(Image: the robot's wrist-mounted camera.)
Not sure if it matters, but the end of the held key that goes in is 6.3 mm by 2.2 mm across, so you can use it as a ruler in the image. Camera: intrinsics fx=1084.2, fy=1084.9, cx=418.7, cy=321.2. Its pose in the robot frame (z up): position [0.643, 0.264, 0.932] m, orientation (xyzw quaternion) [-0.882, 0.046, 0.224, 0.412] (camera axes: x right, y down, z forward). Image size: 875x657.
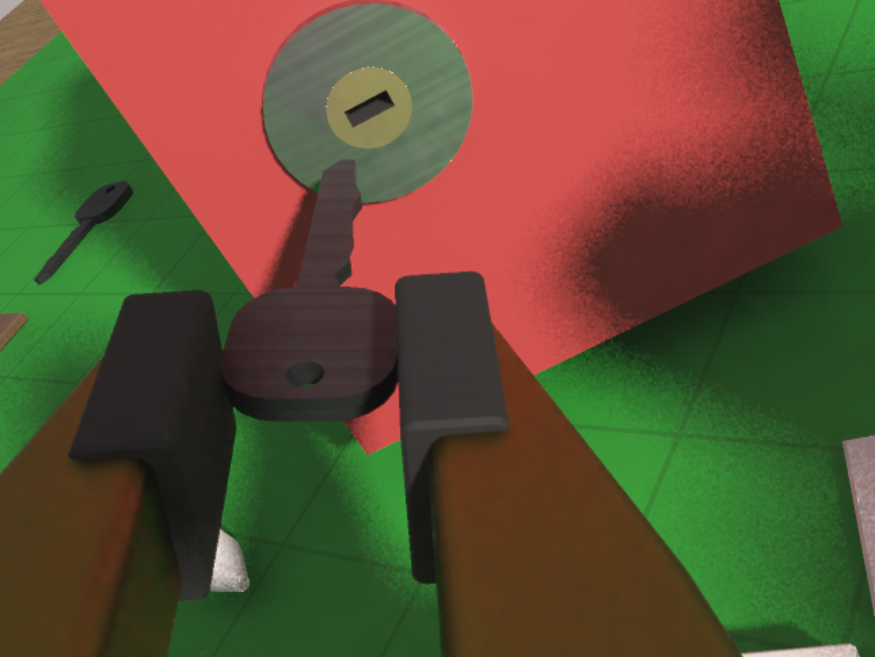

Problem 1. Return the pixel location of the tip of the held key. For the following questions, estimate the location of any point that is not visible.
[349, 166]

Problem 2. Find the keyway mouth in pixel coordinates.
[369, 108]

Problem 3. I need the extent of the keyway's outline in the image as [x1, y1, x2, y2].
[343, 89, 394, 127]

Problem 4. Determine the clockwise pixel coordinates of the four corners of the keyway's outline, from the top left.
[343, 111], [386, 89], [394, 105], [352, 127]

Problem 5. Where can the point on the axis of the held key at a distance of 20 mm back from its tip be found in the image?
[332, 250]

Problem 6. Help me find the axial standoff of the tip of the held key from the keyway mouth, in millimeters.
9.1

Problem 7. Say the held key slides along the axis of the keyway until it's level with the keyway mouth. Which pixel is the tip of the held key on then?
[342, 138]

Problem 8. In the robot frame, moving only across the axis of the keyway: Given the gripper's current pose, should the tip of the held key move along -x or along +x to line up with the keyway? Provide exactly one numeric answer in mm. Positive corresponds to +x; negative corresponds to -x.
+5.3

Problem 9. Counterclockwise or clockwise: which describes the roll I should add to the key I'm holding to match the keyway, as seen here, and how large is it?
Counterclockwise, 23°.

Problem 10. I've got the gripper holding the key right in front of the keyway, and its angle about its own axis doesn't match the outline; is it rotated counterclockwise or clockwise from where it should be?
It's rotated 23° clockwise from where it should be.

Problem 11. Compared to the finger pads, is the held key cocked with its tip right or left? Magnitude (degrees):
5 degrees right

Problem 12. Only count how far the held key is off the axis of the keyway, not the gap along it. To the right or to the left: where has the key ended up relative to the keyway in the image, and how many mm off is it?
To the left, 4.8 mm

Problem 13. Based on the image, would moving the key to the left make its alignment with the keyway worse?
Yes

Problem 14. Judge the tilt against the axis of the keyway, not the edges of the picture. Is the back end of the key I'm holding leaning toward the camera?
No.

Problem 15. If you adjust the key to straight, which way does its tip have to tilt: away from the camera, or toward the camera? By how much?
Away from the camera, 2 degrees

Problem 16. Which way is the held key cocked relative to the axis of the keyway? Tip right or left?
Right

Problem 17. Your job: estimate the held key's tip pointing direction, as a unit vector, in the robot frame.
[-0.07, 1.00, -0.01]

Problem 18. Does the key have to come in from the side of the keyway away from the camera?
Yes

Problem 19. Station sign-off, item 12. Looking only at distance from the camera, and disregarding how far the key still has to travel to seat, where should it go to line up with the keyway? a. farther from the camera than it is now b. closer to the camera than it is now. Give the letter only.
b

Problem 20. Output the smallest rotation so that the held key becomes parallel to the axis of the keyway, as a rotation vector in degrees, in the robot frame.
[1, 0, 13]

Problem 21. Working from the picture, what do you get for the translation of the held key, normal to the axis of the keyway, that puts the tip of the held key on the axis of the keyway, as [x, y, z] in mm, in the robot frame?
[5.3, 1.5, 2.2]

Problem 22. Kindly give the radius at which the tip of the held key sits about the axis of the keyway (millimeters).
5.9
